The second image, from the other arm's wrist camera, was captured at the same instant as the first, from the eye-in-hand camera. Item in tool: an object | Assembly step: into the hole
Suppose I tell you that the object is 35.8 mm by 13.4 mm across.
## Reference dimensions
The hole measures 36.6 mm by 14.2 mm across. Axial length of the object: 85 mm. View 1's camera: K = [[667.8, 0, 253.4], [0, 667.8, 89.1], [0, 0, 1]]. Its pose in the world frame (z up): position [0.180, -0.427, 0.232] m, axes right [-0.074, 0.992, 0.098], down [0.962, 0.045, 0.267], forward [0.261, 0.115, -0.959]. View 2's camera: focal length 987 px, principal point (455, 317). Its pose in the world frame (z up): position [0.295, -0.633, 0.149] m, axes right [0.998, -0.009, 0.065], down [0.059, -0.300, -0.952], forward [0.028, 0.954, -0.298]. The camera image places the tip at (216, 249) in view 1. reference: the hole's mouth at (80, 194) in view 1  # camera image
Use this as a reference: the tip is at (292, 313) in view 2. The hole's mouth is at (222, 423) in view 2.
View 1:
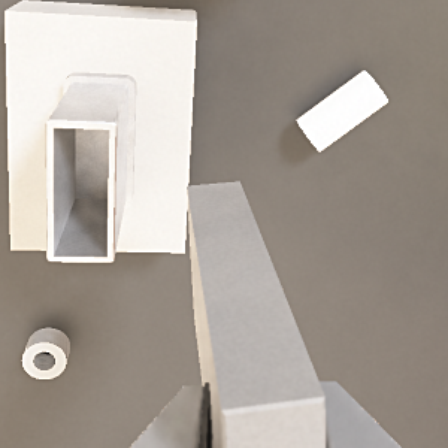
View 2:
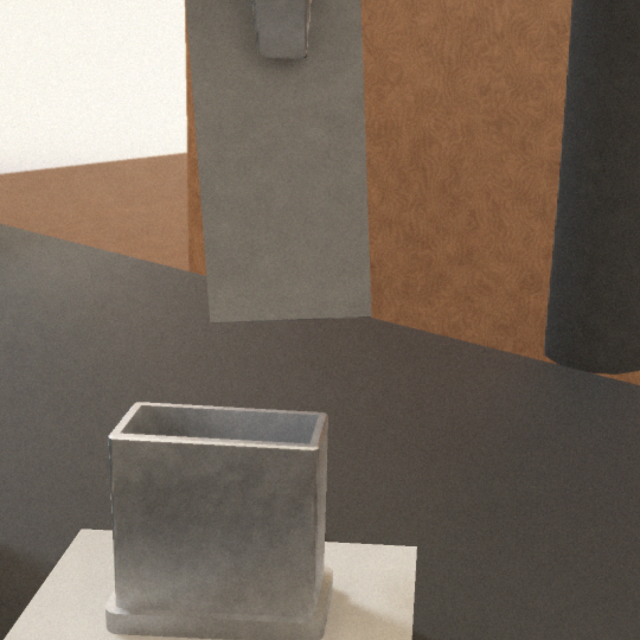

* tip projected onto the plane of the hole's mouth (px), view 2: (292, 364)

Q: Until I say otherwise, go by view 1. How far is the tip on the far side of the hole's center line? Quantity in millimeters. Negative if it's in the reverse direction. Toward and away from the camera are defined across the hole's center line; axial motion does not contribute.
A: +5.8
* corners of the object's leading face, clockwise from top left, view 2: (219, 310), (368, 304), (369, 317), (212, 323)

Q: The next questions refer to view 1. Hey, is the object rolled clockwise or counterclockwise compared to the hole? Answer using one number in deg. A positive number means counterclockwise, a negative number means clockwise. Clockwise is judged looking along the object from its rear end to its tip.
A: +6

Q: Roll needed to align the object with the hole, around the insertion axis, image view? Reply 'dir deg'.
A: cw 6
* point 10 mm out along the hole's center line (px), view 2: (222, 377)

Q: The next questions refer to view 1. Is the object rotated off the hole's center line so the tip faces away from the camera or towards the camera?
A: away

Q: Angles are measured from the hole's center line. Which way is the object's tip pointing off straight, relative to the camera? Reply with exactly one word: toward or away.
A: away
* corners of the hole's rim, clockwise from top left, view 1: (52, 127), (109, 129), (107, 257), (53, 256)
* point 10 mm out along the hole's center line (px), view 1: (74, 211)
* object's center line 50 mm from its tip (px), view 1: (243, 367)
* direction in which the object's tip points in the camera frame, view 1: [-0.15, -0.20, 0.97]
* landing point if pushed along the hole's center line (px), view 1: (214, 226)

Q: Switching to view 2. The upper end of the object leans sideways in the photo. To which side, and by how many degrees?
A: Left, 4°

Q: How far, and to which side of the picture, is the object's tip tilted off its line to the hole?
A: 4° to the right
